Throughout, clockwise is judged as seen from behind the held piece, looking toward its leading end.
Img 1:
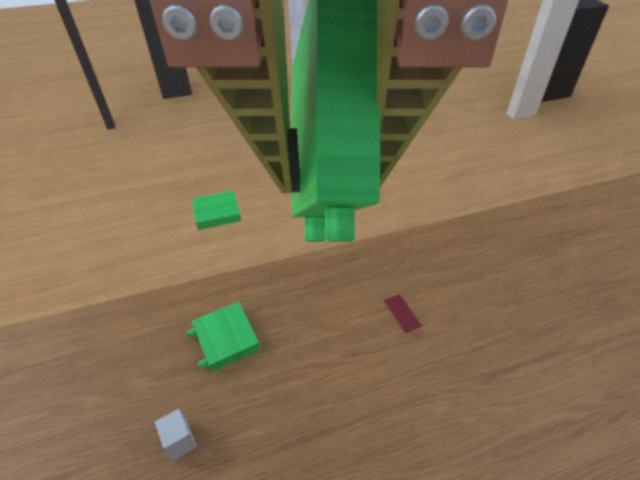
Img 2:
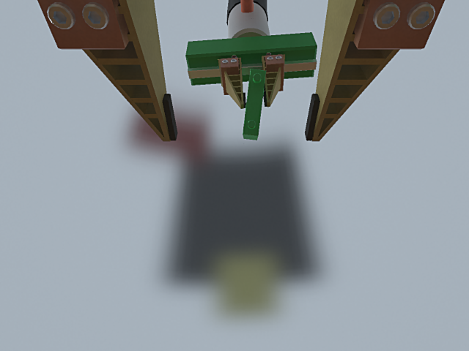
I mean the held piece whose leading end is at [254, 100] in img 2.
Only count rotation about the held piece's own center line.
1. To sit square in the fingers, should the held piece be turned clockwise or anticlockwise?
clockwise
